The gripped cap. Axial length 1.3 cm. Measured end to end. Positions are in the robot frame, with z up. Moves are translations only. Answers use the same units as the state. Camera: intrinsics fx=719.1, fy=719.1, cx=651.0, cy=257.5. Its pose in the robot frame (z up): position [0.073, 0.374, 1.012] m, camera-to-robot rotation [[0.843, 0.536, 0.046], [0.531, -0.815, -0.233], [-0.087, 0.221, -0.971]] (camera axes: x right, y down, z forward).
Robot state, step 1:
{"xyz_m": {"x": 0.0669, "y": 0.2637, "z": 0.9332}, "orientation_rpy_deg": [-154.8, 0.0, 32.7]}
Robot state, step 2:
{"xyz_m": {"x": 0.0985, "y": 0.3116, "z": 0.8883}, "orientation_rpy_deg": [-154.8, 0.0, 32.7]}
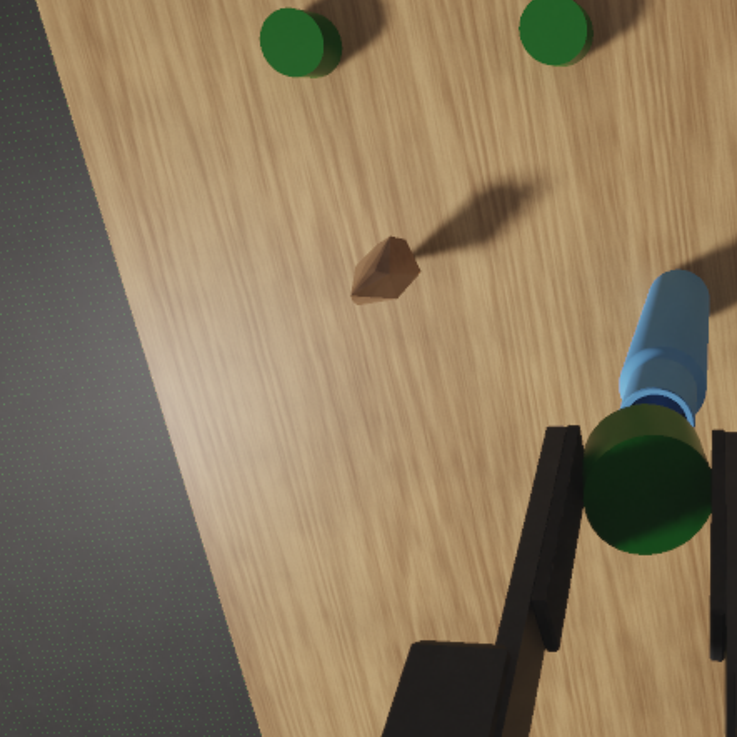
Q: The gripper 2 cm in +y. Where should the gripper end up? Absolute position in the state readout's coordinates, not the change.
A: {"x": 0.0985, "y": 0.3316, "z": 0.8883}
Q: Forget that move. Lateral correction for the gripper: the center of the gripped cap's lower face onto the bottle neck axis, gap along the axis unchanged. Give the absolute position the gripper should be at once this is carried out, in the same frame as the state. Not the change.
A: {"x": 0.1024, "y": 0.3056, "z": 0.8883}
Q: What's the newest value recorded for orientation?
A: [-154.8, 0.0, 32.7]
